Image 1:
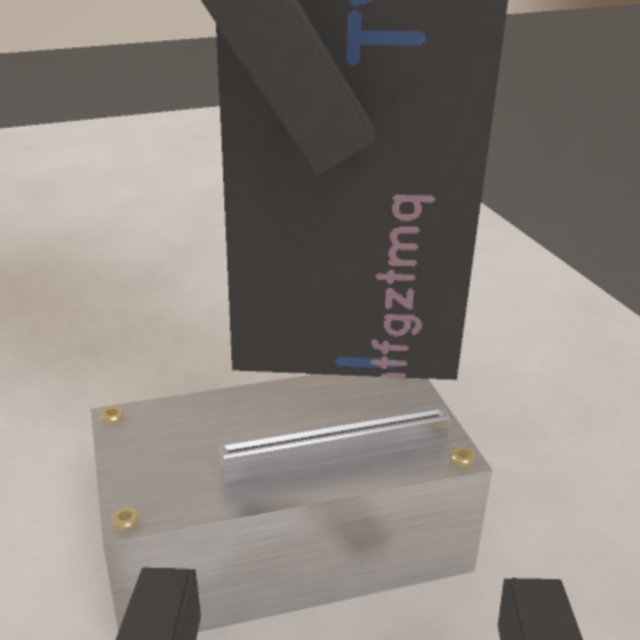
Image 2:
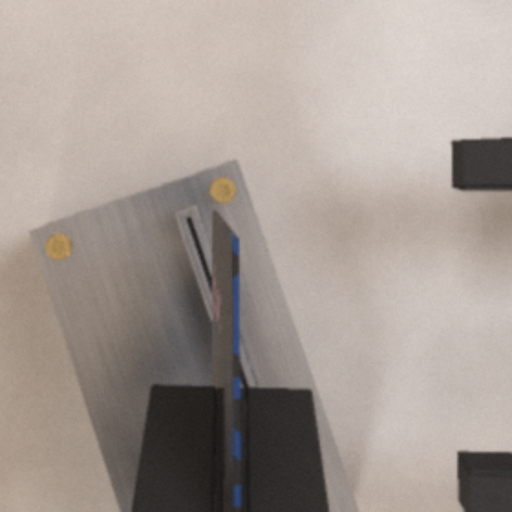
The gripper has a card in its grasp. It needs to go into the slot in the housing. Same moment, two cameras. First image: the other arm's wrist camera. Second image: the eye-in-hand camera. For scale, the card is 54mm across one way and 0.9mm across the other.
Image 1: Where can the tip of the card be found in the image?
[343, 374]
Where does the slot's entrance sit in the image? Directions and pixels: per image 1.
[337, 430]
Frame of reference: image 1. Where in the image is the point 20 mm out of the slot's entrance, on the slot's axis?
[339, 363]
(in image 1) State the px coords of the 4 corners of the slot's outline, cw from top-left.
[232, 446], [434, 412], [436, 415], [233, 450]
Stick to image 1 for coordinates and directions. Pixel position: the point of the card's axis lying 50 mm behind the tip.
[351, 177]
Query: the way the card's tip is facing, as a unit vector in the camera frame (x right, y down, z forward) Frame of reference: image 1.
[0.00, 0.85, 0.53]
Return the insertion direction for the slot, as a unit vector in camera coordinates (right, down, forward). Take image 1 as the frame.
[0.00, 0.85, 0.53]
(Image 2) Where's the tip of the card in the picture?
[214, 342]
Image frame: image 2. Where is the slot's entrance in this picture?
[228, 336]
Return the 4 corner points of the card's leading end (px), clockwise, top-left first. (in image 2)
[211, 216], [216, 216], [216, 471], [211, 471]
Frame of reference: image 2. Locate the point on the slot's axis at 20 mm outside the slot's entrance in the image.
[233, 352]
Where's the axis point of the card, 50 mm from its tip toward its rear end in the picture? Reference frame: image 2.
[224, 396]
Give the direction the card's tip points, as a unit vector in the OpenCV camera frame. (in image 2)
[0.03, 0.09, 1.00]
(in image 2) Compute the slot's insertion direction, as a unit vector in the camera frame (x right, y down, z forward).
[0.03, 0.09, 1.00]
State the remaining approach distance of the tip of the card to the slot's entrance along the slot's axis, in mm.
14.2 mm
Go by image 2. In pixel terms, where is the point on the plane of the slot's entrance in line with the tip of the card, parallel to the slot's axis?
[212, 331]
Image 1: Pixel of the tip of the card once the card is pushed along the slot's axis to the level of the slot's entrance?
[341, 421]
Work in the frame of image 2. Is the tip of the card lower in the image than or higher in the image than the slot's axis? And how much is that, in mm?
Higher, 1.0 mm
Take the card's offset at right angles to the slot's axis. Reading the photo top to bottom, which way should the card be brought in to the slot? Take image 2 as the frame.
Toward the bottom
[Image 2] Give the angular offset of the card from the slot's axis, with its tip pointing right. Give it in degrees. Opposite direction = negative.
0.0
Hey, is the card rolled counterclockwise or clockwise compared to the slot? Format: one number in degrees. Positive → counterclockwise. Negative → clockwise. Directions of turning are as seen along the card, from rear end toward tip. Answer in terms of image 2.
-19.1
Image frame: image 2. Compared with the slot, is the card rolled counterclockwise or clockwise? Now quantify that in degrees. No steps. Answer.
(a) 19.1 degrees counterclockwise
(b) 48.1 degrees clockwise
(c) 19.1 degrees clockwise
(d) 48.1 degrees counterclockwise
c
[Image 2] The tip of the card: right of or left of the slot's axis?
Left
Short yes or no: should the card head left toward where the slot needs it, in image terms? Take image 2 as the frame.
No
